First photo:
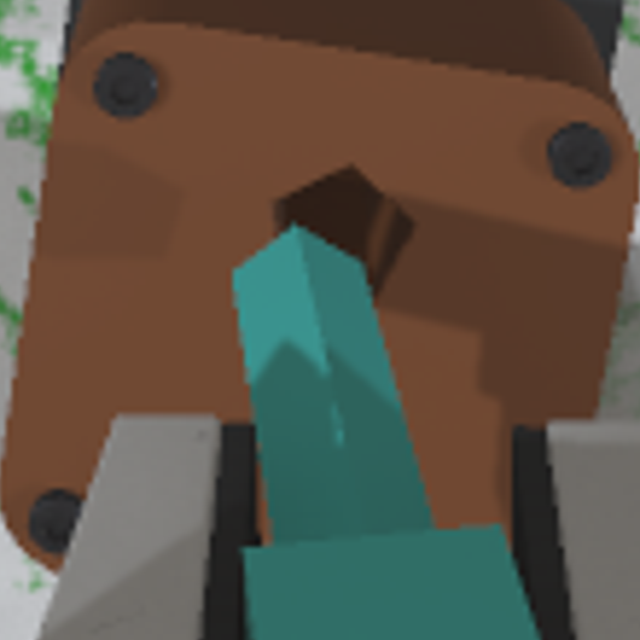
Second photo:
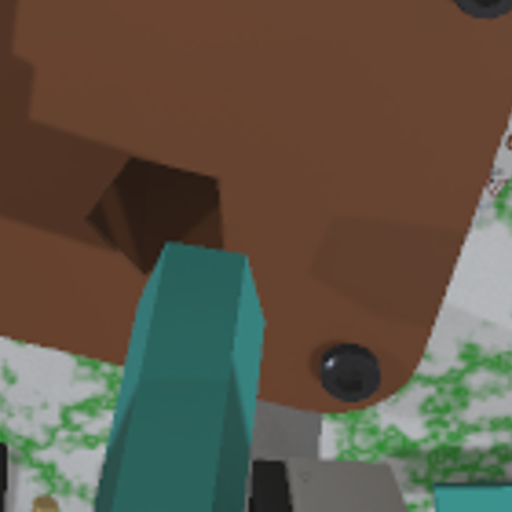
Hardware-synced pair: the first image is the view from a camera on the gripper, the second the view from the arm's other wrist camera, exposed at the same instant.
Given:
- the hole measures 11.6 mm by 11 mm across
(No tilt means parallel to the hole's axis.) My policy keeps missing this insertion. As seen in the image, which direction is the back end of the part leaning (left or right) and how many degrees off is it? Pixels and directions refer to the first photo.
Right, 6 degrees
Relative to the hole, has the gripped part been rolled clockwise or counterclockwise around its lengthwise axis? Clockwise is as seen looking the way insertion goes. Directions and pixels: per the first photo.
counterclockwise
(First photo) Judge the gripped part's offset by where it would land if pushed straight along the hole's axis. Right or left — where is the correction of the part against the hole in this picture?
Right
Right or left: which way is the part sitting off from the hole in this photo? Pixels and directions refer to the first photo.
left
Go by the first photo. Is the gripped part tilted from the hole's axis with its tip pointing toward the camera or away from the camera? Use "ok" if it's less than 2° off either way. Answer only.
toward
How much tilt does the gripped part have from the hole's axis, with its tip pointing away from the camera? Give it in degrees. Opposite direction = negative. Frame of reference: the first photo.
-3
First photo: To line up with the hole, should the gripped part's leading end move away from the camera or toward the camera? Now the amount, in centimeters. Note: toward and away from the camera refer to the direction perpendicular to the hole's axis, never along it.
away, 0.05 cm
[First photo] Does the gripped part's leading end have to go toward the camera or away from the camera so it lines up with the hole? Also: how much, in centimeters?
away, 0.05 cm
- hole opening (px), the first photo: (339, 236)
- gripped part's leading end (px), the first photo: (297, 287)
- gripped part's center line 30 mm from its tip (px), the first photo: (357, 572)
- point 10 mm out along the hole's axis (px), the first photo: (343, 303)
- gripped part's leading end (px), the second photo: (202, 294)
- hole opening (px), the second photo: (160, 218)
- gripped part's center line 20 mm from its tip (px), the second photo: (172, 478)
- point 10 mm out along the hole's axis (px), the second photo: (158, 300)
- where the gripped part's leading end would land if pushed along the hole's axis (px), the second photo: (202, 226)
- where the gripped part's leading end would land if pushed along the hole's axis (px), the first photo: (296, 232)
